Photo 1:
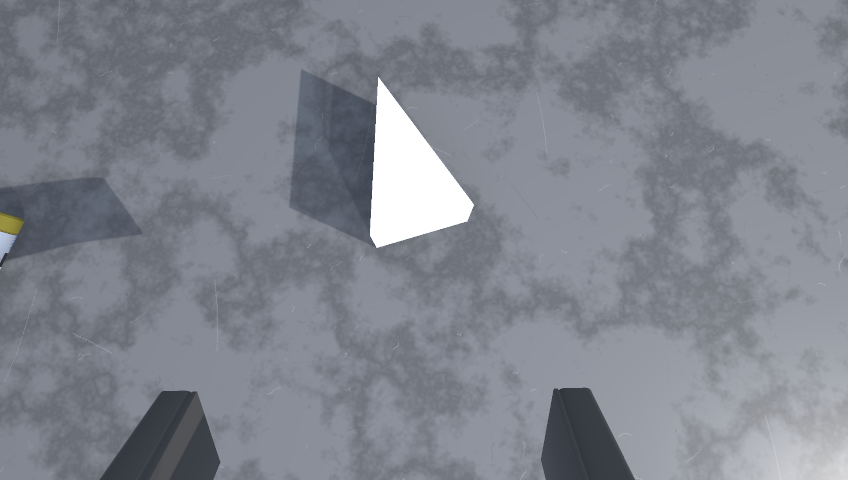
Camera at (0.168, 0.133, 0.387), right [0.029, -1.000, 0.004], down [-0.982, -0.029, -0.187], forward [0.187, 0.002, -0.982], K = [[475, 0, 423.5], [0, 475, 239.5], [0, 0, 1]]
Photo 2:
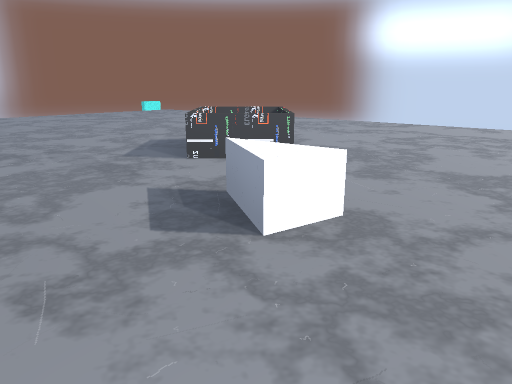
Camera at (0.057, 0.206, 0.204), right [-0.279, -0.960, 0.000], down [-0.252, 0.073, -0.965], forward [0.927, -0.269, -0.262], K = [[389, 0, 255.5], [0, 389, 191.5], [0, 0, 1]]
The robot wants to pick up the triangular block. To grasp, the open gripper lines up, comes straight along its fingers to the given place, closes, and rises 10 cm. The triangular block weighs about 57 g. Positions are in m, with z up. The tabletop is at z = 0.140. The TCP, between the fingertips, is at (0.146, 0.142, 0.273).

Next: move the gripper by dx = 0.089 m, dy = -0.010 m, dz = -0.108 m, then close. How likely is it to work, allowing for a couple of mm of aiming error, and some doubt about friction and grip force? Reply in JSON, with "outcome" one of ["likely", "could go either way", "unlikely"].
{"outcome": "likely"}

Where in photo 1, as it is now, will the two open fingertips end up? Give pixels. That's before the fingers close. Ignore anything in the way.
(349, 189) and (506, 188)

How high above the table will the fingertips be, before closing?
0.025 m

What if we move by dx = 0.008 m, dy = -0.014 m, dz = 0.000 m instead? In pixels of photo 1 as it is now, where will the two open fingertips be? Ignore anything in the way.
(274, 393) and (606, 390)

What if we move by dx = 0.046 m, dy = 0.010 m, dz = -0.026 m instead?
(230, 247) and (486, 245)

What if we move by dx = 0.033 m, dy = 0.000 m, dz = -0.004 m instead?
(232, 283) and (539, 281)

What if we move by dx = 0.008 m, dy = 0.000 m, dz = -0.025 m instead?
(250, 380) and (521, 378)
